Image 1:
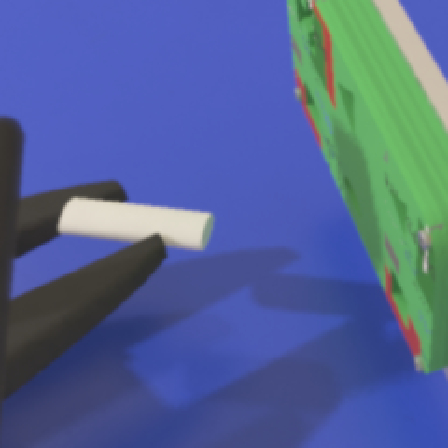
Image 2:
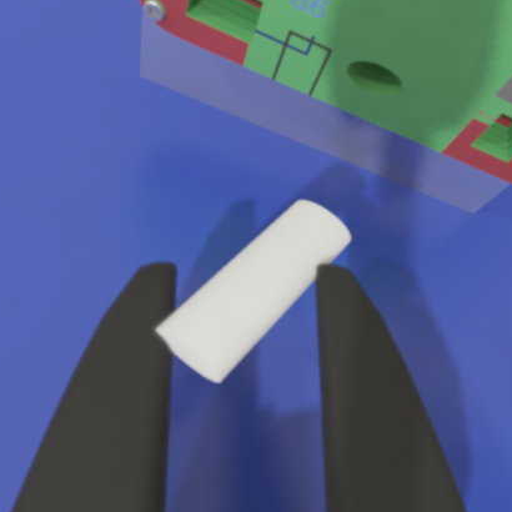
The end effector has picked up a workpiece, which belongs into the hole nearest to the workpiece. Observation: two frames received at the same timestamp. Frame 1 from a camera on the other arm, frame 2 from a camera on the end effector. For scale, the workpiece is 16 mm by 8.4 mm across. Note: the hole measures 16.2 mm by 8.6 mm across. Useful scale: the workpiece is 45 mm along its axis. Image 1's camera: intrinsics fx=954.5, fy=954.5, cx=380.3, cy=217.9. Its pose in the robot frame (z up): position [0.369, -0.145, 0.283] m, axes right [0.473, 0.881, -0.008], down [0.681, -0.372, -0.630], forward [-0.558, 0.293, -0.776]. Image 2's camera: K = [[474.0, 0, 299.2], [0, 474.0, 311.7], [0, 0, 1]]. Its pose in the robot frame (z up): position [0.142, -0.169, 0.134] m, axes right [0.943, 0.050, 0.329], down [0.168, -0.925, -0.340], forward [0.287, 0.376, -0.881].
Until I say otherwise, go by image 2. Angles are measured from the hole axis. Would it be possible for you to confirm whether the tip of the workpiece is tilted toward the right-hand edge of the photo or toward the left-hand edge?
It is tilted toward the right-hand edge.
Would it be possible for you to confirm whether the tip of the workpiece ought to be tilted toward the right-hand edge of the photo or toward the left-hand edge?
It ought to be tilted toward the left-hand edge.
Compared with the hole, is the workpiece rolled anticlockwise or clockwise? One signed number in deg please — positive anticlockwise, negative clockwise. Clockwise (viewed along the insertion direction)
13
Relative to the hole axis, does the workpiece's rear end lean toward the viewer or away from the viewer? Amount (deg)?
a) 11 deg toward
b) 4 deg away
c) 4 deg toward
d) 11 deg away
a
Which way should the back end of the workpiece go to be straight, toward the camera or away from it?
Away from the camera, by 11°.
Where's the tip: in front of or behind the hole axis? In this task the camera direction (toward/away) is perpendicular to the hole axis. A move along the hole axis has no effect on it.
Behind
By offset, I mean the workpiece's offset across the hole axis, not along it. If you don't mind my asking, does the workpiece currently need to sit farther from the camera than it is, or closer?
closer
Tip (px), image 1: [207, 231]
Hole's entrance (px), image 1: [352, 195]
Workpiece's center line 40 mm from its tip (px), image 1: [85, 217]
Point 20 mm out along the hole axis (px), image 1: [293, 212]
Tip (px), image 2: [322, 222]
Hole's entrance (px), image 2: [375, 78]
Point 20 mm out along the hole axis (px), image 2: [365, 133]
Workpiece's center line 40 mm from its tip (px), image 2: [207, 335]
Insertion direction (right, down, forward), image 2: [0.18, -0.89, 0.41]
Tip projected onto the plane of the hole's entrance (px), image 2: [350, 82]
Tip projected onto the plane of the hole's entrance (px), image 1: [347, 192]
